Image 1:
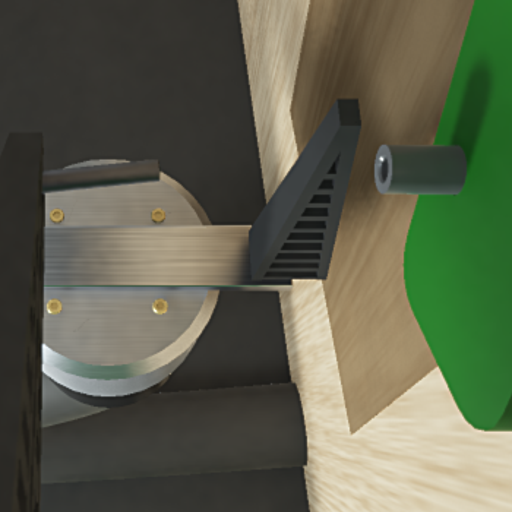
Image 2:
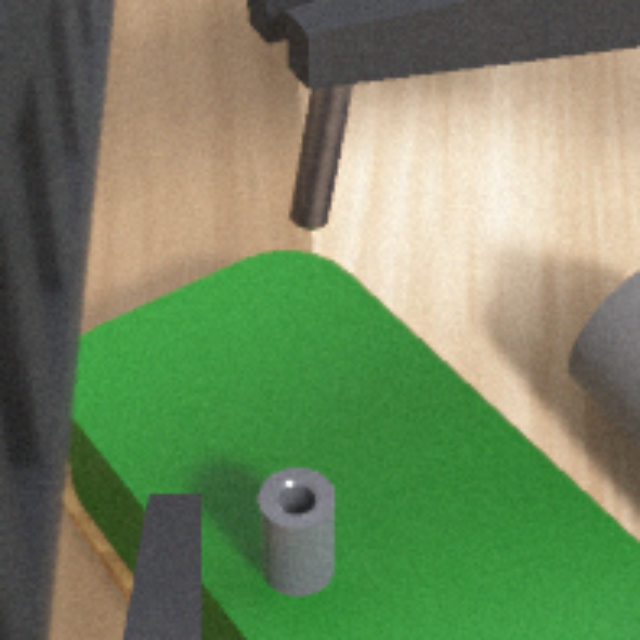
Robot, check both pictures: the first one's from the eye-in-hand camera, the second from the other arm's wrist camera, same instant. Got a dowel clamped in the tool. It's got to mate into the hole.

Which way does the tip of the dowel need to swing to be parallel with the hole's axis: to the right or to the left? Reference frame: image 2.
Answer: right
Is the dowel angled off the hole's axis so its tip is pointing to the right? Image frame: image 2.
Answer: no
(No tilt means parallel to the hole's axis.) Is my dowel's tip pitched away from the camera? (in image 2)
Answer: No.
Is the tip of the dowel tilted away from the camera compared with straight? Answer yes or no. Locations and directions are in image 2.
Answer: no
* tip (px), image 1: [158, 170]
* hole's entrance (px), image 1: [383, 169]
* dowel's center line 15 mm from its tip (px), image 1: [76, 178]
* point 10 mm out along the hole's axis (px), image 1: [328, 168]
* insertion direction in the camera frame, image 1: [1.00, 0.01, 0.00]
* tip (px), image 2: [308, 219]
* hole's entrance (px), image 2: [296, 497]
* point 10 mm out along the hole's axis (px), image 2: [295, 441]
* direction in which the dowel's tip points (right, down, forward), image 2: [-0.14, 0.77, 0.62]
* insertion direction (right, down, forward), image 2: [0.00, 0.74, 0.67]
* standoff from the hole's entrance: 41.6 mm
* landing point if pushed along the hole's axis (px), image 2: [310, 484]
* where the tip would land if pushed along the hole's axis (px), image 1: [387, 173]
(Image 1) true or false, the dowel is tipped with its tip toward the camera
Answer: false
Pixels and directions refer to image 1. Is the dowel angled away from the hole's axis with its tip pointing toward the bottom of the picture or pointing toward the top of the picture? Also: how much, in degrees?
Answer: 7° up
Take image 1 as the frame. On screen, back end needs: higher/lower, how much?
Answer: Higher, 7°
